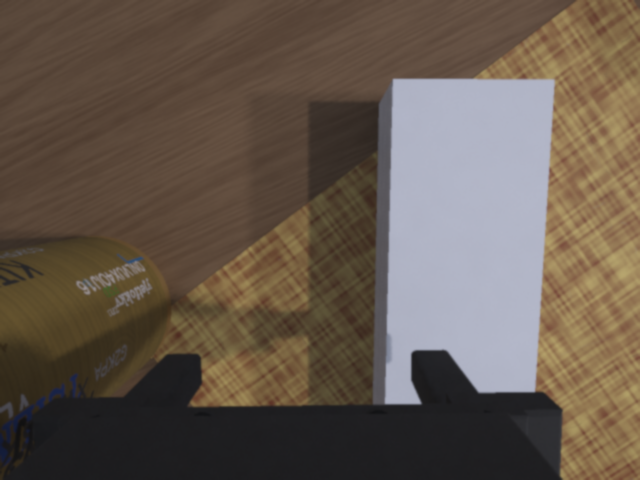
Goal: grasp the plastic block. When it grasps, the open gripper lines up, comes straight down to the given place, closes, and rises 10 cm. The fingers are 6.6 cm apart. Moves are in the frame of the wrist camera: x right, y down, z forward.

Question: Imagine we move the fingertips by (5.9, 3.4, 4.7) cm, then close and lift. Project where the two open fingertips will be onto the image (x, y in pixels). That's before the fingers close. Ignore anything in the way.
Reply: (369, 416) and (526, 414)

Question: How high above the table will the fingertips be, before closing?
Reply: 1.6 cm

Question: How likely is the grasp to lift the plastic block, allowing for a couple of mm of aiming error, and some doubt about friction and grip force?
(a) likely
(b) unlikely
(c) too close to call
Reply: a

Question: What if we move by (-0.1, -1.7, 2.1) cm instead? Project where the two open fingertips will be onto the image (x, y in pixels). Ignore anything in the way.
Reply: (215, 307) and (396, 304)
